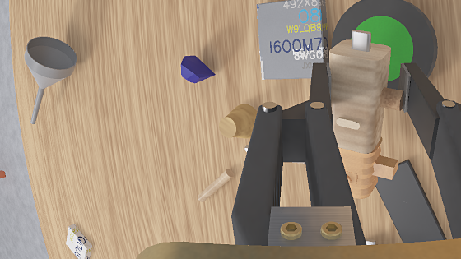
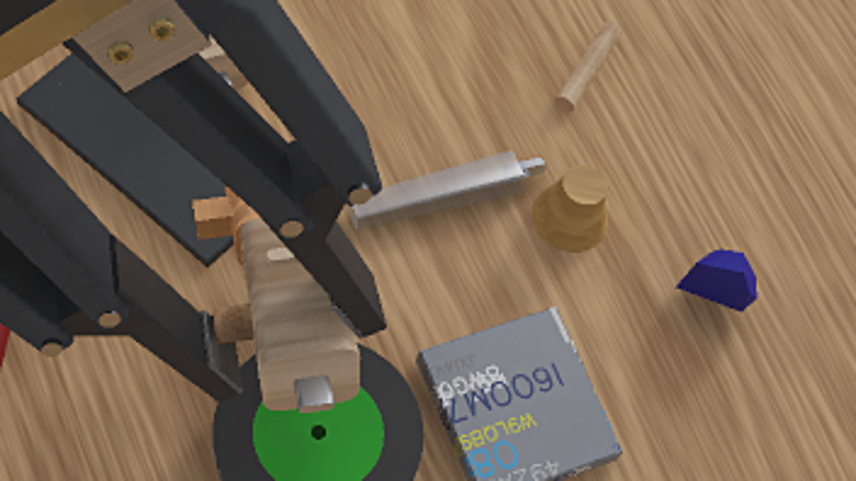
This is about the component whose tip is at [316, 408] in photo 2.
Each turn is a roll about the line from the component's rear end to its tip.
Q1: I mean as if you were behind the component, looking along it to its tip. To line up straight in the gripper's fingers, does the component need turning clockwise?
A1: Yes
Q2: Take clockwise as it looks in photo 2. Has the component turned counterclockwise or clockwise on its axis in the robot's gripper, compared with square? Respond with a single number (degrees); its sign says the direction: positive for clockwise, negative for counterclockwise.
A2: 27
